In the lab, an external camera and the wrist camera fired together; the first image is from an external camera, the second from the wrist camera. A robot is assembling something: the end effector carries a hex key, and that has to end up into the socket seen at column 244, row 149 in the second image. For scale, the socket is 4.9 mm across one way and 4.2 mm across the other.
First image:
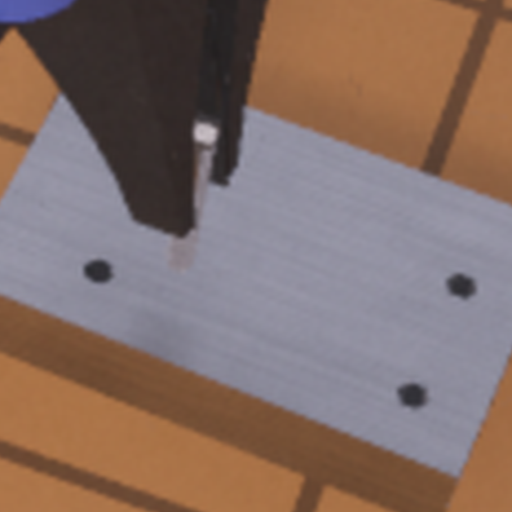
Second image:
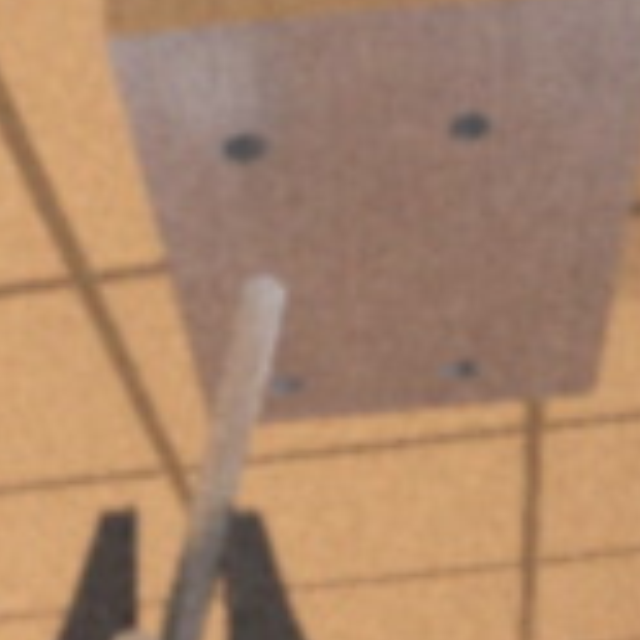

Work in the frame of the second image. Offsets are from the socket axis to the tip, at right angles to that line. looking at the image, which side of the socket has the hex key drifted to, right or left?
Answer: right

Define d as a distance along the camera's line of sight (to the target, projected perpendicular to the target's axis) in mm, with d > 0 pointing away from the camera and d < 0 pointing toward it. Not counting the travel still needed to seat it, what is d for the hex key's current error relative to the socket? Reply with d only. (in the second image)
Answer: 11.0

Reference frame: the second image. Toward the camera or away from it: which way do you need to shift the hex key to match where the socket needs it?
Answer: Toward

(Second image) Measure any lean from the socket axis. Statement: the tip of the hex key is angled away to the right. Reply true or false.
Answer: true

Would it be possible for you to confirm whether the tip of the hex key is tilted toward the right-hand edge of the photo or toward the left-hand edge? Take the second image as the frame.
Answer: It is tilted toward the right-hand edge.

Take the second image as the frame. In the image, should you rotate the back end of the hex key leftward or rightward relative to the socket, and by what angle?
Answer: Rightward, 15.1°

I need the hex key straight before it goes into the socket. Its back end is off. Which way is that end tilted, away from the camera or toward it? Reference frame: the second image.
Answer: Away from the camera.

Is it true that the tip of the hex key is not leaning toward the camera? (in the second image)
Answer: No

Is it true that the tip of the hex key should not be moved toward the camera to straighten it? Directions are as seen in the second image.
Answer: Yes
